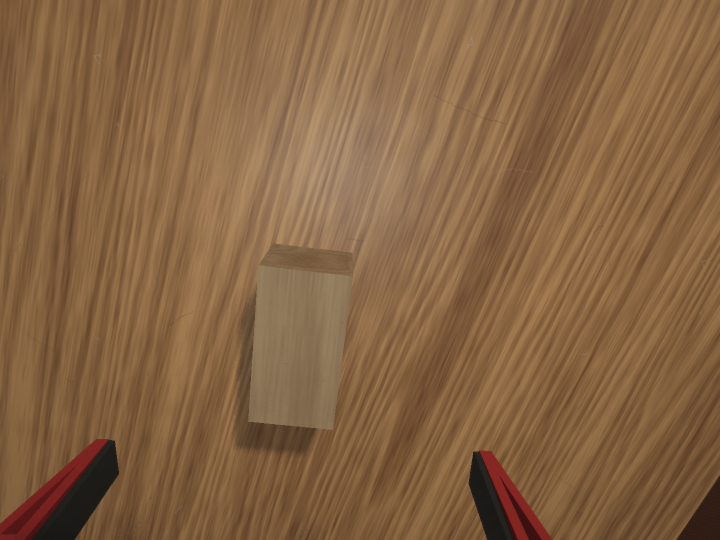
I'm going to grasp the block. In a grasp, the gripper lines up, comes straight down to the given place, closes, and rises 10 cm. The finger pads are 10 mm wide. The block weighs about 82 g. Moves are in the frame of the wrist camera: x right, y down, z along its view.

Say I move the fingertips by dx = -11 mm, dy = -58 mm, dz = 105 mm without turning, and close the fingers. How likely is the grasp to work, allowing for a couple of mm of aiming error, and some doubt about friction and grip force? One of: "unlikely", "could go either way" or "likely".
could go either way

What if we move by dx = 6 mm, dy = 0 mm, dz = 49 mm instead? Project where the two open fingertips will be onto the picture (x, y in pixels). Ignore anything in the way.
(207, 399) and (452, 407)

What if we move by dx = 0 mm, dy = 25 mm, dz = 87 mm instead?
(223, 431) and (422, 437)

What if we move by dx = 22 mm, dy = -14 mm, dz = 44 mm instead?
(250, 364) and (503, 374)

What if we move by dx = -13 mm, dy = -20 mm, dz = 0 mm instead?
(66, 374) and (420, 387)
